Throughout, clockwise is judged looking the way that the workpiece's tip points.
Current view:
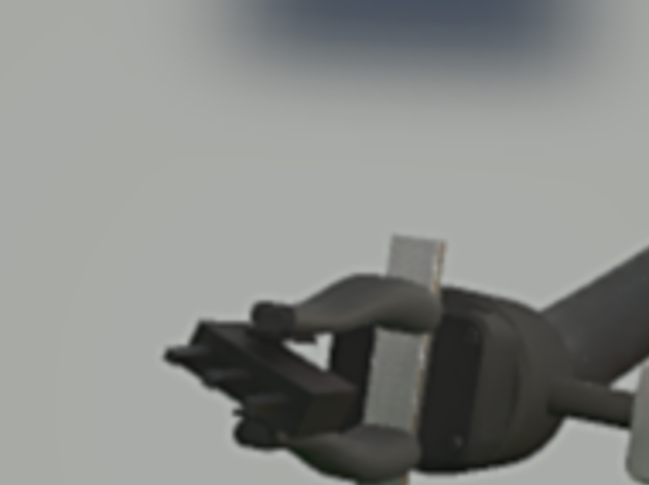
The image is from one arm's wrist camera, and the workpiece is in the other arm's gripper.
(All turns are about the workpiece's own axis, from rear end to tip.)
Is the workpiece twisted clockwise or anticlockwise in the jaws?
Anticlockwise
